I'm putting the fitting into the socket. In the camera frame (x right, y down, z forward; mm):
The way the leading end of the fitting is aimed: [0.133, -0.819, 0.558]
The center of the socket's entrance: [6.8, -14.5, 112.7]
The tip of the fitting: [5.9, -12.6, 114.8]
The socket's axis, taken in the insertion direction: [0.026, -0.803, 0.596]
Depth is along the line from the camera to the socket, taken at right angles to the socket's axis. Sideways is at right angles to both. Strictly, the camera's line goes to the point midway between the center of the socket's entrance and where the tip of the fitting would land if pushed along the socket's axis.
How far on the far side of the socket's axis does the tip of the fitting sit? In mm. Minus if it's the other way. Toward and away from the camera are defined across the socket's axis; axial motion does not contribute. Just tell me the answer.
+2.8
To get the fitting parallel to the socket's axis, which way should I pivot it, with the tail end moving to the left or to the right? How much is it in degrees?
Right, 6.2°
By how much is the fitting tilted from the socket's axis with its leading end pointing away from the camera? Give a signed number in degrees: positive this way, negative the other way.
-2.0
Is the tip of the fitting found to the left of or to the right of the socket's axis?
Left
